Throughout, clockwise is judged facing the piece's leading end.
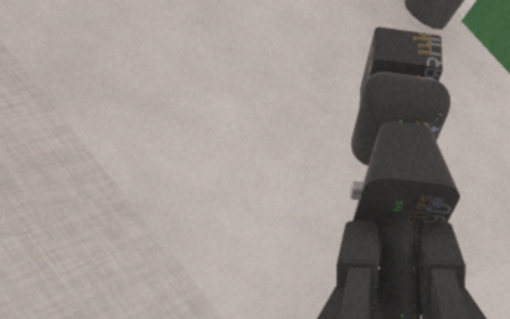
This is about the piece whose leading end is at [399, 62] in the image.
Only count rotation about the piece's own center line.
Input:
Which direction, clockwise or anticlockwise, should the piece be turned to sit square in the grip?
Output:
Clockwise
